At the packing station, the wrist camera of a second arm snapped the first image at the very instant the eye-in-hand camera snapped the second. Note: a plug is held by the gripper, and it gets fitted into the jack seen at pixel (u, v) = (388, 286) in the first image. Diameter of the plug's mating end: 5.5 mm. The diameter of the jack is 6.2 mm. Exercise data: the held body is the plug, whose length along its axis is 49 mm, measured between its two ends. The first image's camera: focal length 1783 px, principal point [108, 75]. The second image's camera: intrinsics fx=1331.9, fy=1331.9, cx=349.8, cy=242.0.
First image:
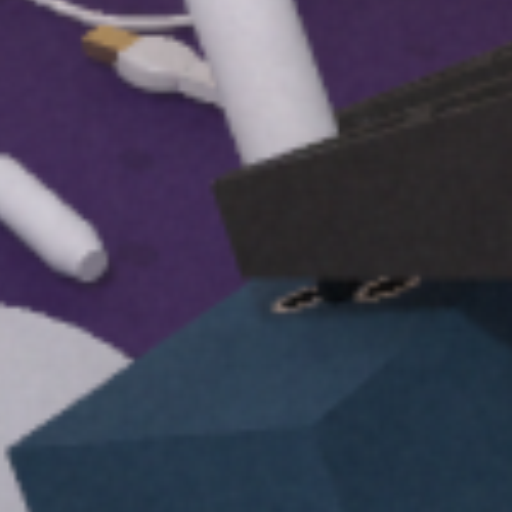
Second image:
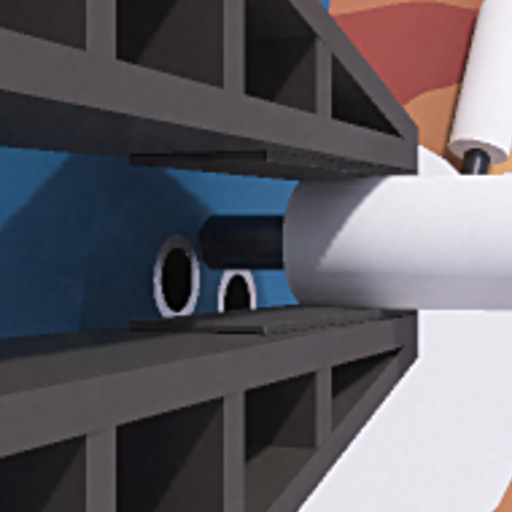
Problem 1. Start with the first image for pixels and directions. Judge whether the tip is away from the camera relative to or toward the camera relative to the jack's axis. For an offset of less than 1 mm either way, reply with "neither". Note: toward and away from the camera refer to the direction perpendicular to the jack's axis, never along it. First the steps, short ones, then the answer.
The first image: tip at [343, 297], jack at [388, 286]
The second image: tip at [206, 242], jack at [176, 279]
Let g be the gap along the axis, d the offset away from the first image's camera, and s the offset to the right in the first image
s ≈ -5.6 mm
In the first image it looks 0.4 mm out along the axis: 0.97 g + 0.25 d = 0.4
In the second image it looks -3.7 mm across the axis (down is positive): 0.9 d + 0.44 s = -3.7
Solving: g = 0.8 mm, d = -1.4 mm
Answer: Toward

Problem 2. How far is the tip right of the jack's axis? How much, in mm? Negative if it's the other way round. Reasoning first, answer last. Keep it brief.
Tip at [343, 297], jack at [388, 286]
Gap along the axis ≈ 0.8 mm
Pushed straight in, it lands at [345, 303]
Its miss has a component of 45.7 px left
Scale that way ≈ 8.23 px/mm
Offset = 45.7 / 8.23 = 5.6 mm
Answer: -5.6
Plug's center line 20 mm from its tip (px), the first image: [289, 144]
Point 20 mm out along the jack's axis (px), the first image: [334, 133]
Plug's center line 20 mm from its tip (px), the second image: [398, 242]
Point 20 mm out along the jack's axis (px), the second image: [373, 282]
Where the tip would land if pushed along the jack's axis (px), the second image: [199, 242]

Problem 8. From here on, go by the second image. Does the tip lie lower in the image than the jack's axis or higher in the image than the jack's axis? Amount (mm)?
Higher, 3.6 mm
